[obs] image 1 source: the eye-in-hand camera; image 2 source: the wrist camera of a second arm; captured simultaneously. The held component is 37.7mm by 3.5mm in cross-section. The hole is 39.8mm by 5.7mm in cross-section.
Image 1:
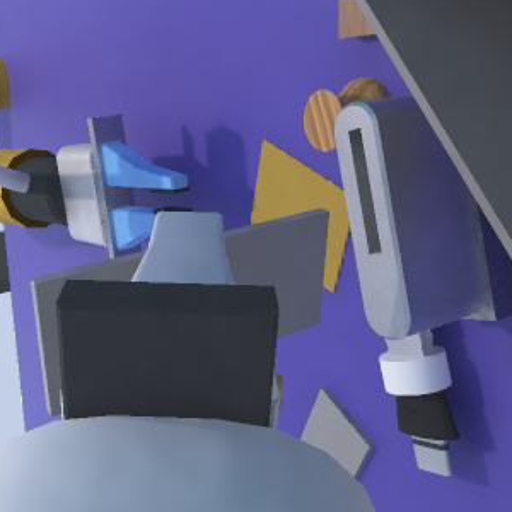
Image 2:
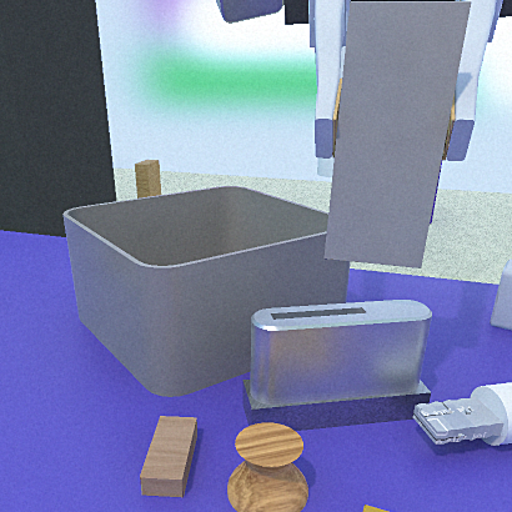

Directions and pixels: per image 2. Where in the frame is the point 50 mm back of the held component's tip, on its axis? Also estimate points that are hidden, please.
[391, 128]

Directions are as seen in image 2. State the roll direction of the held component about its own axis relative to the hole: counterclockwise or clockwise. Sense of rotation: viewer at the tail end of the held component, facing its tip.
clockwise

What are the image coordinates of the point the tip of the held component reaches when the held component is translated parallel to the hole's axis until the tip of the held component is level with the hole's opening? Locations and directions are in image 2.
[365, 310]

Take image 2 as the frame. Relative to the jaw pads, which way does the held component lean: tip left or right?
left

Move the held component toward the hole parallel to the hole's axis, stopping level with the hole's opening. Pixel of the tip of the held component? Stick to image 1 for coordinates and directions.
[373, 254]

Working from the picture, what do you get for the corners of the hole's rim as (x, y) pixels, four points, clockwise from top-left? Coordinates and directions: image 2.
[270, 313], [362, 307], [367, 312], [273, 319]

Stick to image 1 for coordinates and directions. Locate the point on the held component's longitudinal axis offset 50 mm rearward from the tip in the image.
[178, 309]

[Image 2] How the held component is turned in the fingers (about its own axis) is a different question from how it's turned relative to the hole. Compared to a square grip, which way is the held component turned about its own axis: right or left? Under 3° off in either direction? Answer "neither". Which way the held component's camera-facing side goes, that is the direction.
neither

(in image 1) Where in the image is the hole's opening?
[364, 191]

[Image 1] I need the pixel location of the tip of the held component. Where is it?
[321, 267]

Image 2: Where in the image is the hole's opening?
[318, 313]

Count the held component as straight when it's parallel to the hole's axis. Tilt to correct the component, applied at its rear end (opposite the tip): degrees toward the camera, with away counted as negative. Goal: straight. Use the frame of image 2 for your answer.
1.5°

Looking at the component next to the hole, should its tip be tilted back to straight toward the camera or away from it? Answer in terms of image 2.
Its tip should be tilted back away from the camera.

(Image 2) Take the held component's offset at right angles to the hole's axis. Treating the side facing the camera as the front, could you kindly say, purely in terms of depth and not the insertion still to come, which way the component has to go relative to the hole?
Toward the front

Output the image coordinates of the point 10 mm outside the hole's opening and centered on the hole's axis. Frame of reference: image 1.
[340, 196]

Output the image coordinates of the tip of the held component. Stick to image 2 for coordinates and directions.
[371, 262]

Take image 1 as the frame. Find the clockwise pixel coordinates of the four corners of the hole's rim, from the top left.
[348, 131], [360, 127], [381, 253], [369, 254]

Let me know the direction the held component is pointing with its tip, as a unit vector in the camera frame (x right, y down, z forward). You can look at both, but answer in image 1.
[0.86, -0.22, 0.45]

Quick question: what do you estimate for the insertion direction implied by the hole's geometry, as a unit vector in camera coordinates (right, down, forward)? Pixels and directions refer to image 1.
[0.88, -0.20, 0.44]
